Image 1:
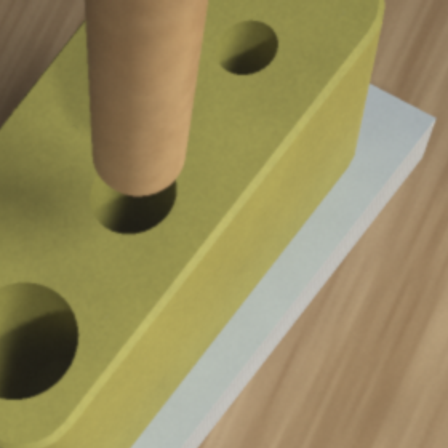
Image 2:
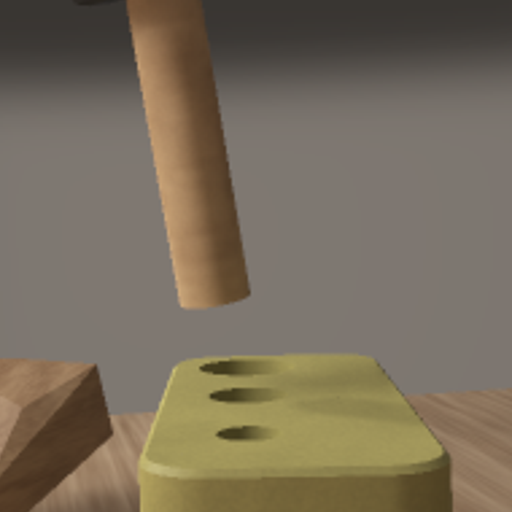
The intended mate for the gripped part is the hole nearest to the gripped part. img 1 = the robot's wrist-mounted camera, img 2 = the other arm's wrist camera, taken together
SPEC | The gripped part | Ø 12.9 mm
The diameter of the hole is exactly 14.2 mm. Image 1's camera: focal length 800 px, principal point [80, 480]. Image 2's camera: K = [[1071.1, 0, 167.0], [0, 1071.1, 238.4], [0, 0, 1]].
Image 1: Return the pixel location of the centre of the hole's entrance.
[132, 193]
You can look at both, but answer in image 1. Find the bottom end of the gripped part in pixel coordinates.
[138, 153]
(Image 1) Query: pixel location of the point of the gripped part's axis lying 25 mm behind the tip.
[145, 17]
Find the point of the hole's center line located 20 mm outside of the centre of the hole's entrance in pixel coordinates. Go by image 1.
[111, 117]
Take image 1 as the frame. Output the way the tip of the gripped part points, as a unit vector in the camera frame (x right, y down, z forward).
[0.04, 0.18, 0.98]
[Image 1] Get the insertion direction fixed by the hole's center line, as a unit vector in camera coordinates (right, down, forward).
[0.21, 0.18, 0.96]
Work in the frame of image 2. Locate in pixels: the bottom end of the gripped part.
[215, 299]
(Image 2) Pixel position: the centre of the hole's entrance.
[247, 395]
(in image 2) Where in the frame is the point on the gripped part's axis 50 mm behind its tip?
[167, 21]
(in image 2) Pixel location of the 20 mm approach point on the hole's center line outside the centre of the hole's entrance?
[244, 284]
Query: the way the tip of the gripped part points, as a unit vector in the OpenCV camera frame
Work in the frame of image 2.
[0.17, 0.97, 0.14]
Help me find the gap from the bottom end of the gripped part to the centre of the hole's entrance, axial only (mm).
17.4 mm
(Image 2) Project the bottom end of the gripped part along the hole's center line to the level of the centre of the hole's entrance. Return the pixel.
[218, 394]
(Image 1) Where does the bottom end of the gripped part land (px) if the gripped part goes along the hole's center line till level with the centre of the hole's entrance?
[154, 215]
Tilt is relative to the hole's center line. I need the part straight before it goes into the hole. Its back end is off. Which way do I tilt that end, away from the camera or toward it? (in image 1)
Away from the camera.
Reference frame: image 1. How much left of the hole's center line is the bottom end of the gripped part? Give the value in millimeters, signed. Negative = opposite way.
-2.4
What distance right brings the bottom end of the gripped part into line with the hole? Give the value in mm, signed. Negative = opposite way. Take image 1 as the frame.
-2.4
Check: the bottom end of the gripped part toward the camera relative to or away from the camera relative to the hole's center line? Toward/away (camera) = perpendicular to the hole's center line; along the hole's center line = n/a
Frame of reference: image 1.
toward
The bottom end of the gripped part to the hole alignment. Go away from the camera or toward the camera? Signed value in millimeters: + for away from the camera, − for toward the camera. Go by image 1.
4.9
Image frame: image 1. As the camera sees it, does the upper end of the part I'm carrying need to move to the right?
No
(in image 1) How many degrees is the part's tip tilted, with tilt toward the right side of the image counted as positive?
-9.4°
